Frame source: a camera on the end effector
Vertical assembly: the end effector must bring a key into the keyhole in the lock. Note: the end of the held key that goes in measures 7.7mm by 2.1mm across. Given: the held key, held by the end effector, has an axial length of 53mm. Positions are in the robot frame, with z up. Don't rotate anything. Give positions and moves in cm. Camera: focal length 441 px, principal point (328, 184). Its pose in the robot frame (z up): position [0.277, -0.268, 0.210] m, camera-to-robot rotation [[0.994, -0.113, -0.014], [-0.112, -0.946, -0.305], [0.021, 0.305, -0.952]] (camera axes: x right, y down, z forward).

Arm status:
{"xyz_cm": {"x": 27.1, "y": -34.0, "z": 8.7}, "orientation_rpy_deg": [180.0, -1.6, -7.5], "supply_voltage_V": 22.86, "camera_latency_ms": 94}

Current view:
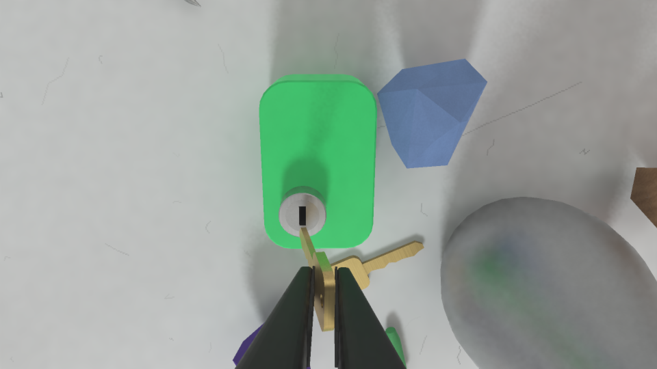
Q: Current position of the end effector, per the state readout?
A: {"x": 27.1, "y": -34.0, "z": 8.7}
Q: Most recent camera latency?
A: 94 ms
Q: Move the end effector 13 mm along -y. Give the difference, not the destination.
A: {"x": 0.0, "y": -1.3, "z": 0.0}
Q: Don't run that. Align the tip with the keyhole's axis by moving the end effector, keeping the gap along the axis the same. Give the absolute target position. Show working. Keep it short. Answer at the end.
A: Now at {"x": 27.1, "y": -34.0, "z": 8.7}
Move by {"x": 0.1, "y": 0.6, "z": 0.0}
x: 27.1 + 0.1 = 27.2
y: -34.0 + 0.6 = -33.4
z: 8.7 + 0.0 = 8.7
=> {"x": 27.2, "y": -33.4, "z": 8.7}
